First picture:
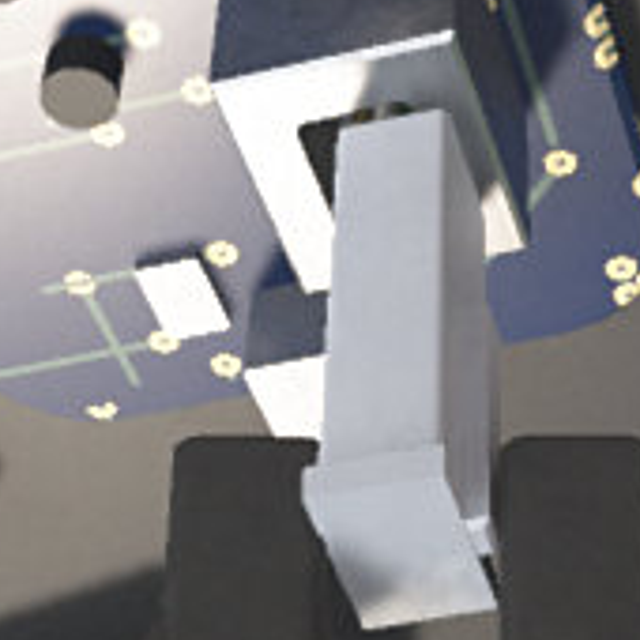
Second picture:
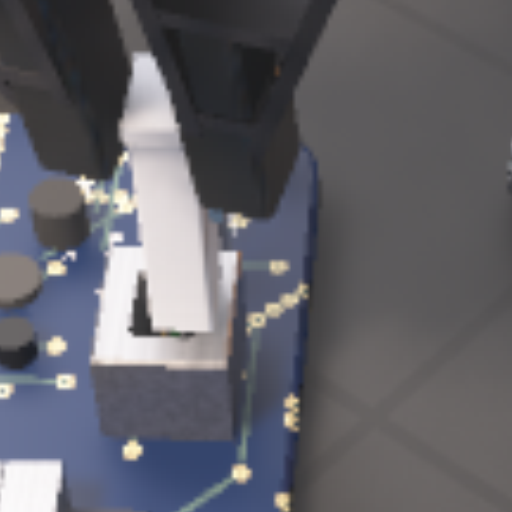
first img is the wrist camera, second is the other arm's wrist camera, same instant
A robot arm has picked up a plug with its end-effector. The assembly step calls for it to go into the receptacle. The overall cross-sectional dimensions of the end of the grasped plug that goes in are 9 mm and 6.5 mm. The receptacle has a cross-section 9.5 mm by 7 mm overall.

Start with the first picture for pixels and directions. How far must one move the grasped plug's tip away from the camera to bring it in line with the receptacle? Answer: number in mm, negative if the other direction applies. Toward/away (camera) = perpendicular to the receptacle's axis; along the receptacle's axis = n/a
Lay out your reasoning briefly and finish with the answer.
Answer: The first picture: tip at (412, 174), receptacle at (374, 173)
The second picture: tip at (187, 301), receptacle at (166, 303)
Let g be the gap along the axis, d the offset away from the first picture's camera, and s the offset to the right in the first picture
s ≈ 2.2 mm
In the first picture it looks 0.0 mm out along the axis: 0.66 g + 0.75 d - 0.01 s = 0.0
In the second picture it looks 0.0 mm out along the axis: 0.69 g - 0.63 d - 0.36 s = 0.0
Solving: g = 0.7 mm, d = -0.5 mm
=> 0.5
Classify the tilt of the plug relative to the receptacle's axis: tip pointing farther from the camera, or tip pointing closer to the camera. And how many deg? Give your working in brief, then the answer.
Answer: If it were straight, the plug would be seen about 41° from end-on
It's seen about 41° from end-on
Its tail end leans 41 - 41 = 0°
=> 0°
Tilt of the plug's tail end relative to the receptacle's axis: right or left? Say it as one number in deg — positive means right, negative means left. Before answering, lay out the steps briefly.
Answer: Tip at (412, 174)
20 mm back along its center line: (406, 432)
If it were straight, that would be at (406, 432)
The difference has a component of 0.0 px left
At about 19.45 px/mm, that's 0.0 / 19.45 = 0.0 mm
Its tail end leans asin(0.0 / 20) = 0° that way
=> 0
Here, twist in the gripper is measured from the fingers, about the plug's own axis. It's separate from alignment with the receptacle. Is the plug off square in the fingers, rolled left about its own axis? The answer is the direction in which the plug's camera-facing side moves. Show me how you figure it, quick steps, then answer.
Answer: Across its tip, its midline runs from (358, 184) to (467, 163)
Square in the fingers, that would run from (356, 174) to (469, 174)
So it's rolled about 15° left
=> Yes
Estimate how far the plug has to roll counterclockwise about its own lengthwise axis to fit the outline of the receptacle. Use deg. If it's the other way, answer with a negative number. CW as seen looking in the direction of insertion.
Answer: 1
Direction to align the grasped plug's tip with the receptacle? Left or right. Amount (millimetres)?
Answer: Left, 2.2 mm
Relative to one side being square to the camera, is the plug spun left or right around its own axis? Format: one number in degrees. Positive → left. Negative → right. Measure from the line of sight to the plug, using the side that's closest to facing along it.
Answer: 17
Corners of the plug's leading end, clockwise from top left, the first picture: (335, 126), (447, 104), (487, 219), (380, 240)
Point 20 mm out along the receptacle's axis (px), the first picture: (363, 429)
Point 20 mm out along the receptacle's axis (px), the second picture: (149, 160)
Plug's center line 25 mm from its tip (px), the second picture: (168, 117)
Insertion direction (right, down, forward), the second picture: [0.00, 0.58, 0.82]
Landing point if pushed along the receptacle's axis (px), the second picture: (188, 305)
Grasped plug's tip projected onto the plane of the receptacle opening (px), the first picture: (413, 166)
